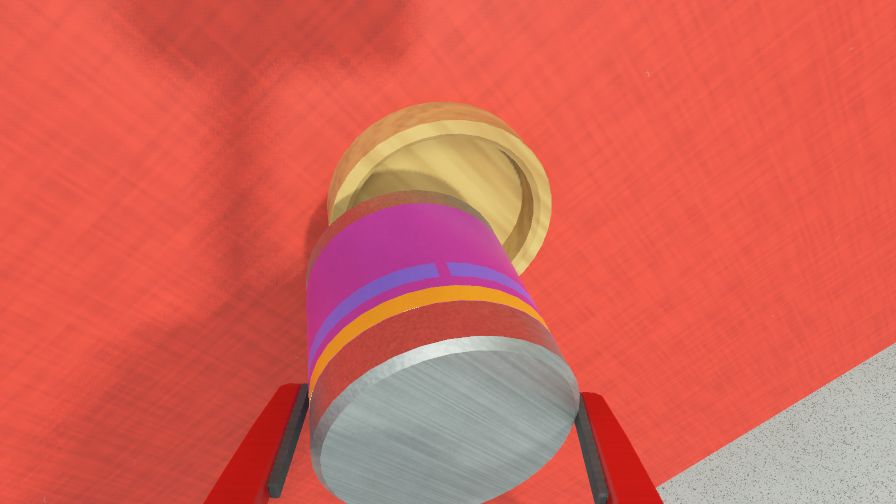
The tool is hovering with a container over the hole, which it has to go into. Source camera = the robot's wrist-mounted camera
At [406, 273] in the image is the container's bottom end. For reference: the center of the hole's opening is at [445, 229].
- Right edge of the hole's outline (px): [534, 198]
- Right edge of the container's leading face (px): [491, 243]
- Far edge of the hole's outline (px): [466, 296]
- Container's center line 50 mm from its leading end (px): [438, 389]
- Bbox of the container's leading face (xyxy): [312, 193, 492, 339]
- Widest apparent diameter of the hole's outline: 191 px
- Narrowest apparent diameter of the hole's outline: 157 px
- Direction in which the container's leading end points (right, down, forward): [-0.23, -0.57, 0.79]
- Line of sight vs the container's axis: 38°
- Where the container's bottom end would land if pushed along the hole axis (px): [399, 250]
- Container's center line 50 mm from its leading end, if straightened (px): [438, 389]
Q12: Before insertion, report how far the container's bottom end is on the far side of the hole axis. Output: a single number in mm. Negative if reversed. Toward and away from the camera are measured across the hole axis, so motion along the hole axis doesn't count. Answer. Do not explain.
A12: 2.2
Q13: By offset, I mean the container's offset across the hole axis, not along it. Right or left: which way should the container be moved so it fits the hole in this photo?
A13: right
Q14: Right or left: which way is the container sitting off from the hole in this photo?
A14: left
